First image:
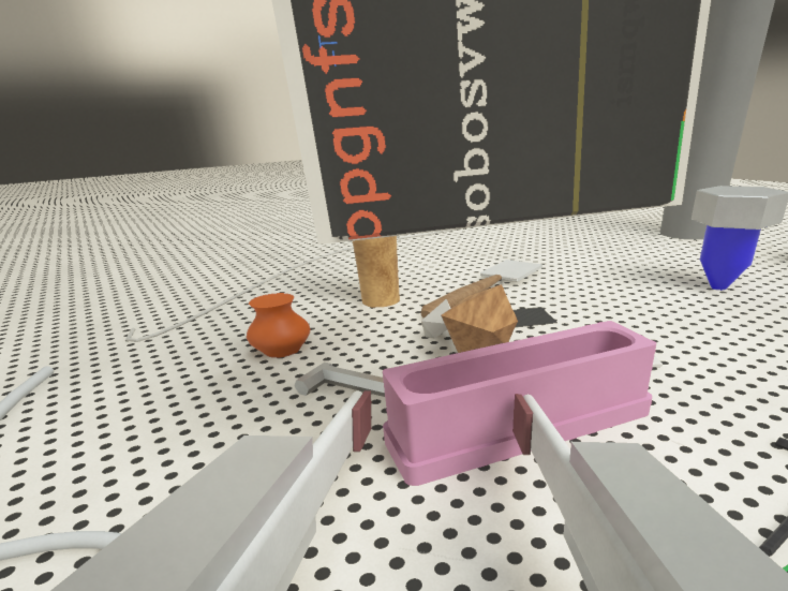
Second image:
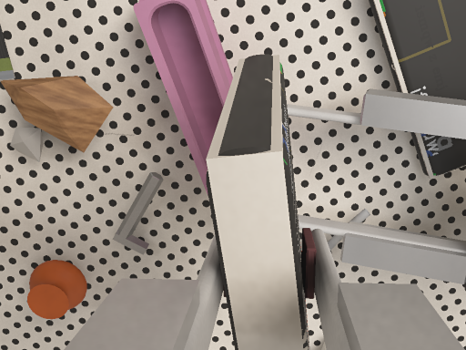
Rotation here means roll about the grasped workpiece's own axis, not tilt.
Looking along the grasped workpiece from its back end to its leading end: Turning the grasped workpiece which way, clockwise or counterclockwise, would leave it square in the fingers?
clockwise

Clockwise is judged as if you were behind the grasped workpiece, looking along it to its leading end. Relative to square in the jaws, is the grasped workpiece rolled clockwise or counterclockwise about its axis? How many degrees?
7° counterclockwise
